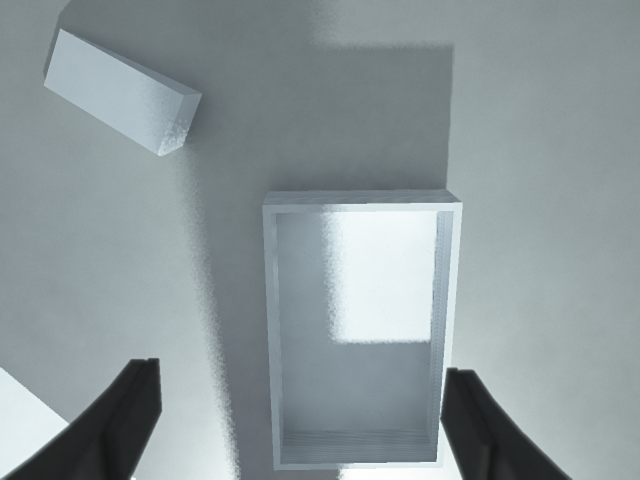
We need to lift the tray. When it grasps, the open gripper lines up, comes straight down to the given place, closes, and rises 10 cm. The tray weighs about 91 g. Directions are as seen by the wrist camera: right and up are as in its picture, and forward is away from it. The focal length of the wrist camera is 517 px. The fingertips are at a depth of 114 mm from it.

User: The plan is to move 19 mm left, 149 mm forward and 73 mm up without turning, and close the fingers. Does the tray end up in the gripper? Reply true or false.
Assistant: false
